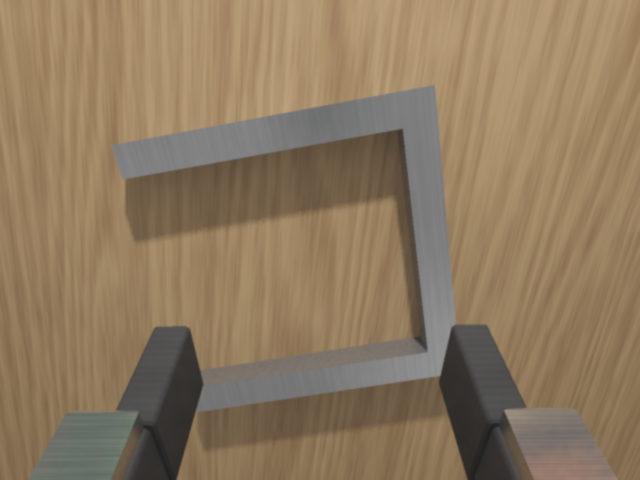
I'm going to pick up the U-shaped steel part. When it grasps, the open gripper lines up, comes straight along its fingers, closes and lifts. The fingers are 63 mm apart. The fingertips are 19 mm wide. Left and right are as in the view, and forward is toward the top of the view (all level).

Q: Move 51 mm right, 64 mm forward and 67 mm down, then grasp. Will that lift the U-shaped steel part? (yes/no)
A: no

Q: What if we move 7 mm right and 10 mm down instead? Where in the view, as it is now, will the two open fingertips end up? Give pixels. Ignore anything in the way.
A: (234, 336) and (459, 335)

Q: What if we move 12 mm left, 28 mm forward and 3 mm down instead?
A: (139, 249) and (400, 247)
